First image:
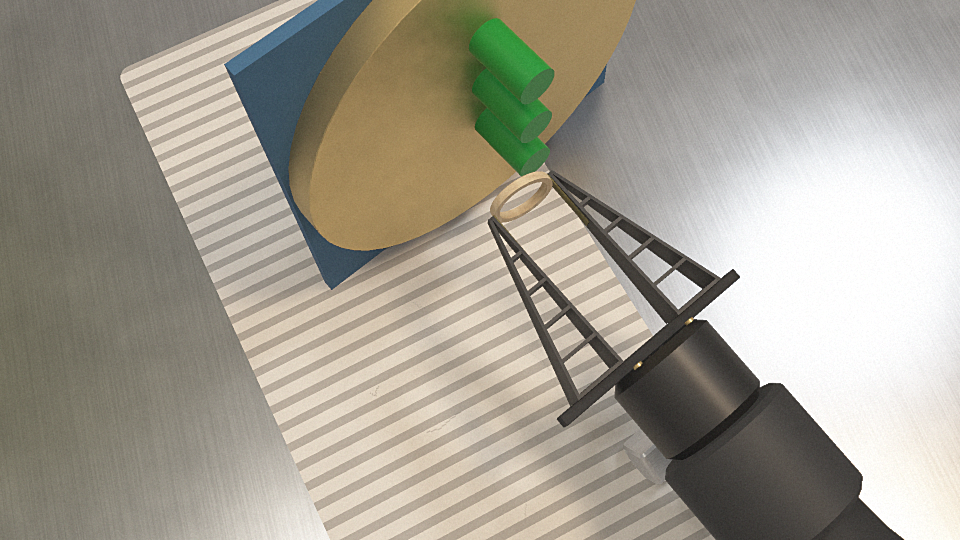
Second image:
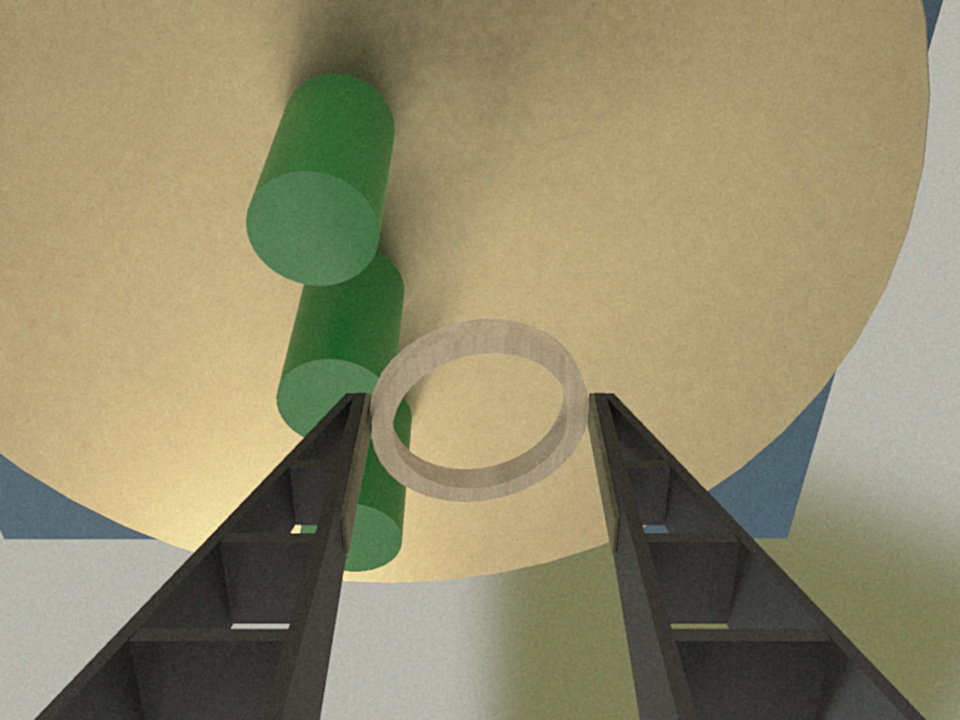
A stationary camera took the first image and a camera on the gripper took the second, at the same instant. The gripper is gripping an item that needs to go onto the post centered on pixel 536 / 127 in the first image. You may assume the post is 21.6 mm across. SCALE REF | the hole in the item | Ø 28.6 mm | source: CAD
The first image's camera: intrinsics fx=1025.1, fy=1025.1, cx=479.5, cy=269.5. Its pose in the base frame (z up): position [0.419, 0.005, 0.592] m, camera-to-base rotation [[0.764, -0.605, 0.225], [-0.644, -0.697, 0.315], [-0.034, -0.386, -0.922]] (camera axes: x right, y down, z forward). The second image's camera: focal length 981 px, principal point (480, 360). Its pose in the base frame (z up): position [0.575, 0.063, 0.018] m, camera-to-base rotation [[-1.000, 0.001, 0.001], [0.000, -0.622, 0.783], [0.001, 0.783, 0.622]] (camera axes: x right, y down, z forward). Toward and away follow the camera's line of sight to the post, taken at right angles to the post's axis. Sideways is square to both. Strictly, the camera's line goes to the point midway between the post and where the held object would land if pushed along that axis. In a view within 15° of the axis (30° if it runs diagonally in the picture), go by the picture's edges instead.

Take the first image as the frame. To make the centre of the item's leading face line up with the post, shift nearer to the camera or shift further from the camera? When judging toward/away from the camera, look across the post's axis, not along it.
nearer

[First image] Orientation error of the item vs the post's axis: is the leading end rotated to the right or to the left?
right

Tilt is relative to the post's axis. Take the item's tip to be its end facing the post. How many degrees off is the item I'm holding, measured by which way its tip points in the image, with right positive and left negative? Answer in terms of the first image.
8°
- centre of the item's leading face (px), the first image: (518, 193)
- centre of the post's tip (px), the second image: (334, 404)
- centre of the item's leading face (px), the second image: (477, 405)
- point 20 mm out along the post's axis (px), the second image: (320, 481)
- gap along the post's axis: 17.2 mm
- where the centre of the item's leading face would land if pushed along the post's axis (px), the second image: (477, 341)
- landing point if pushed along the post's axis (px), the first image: (496, 171)

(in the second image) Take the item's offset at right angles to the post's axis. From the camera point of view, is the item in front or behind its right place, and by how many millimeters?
In front, 17.8 mm

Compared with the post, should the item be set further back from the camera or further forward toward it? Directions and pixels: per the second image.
Further back
